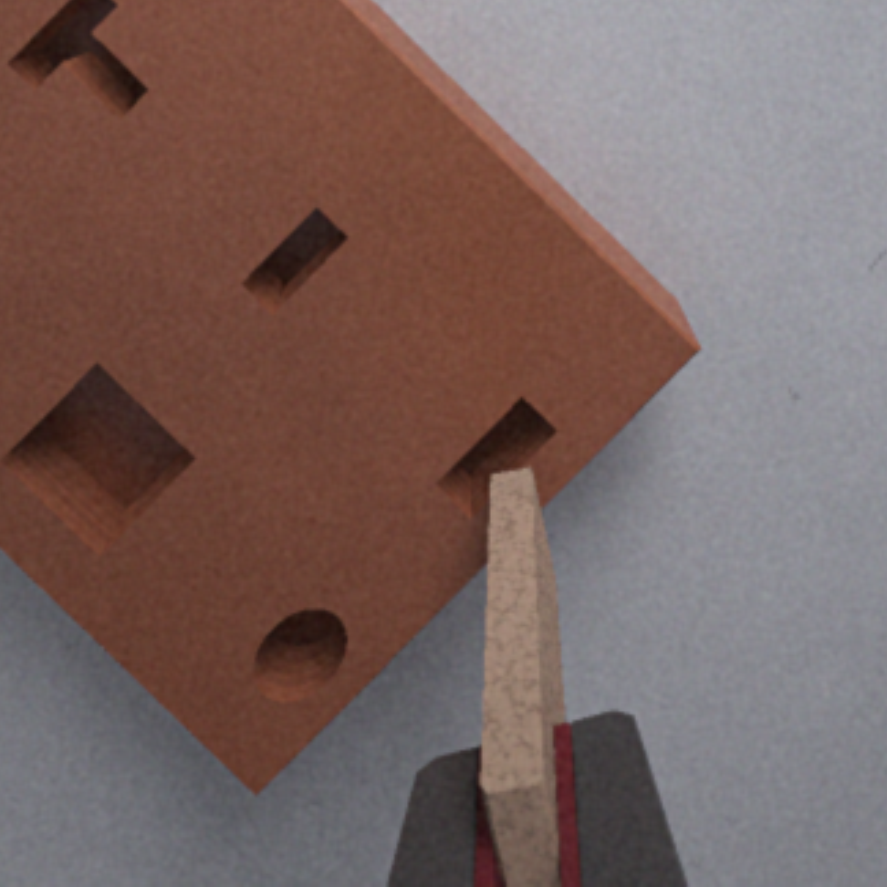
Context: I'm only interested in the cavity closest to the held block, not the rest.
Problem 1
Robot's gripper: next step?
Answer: Swing the held block's back end 2° right, pivoting on its tip. Turn it 57° clockwise, as seen from its back end. Move the held block 4 mm left and 11 mm towards the camera. Then push it straight in.
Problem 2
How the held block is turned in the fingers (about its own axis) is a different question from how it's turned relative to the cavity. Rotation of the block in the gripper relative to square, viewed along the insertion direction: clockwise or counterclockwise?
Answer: Clockwise
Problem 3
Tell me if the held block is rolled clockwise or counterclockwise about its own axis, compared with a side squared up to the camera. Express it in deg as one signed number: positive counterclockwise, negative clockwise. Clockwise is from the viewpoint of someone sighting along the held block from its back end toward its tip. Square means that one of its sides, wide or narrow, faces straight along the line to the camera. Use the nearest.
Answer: 11
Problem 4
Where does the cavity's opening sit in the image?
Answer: (496, 457)
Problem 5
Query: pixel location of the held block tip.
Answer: (523, 525)
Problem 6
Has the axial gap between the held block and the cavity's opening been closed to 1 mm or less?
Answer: Yes
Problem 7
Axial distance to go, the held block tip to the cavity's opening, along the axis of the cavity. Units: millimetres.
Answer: 0 mm
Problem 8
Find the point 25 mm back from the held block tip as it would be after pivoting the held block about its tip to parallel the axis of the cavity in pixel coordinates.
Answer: (534, 657)
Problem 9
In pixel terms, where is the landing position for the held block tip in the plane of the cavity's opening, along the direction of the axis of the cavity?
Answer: (523, 523)
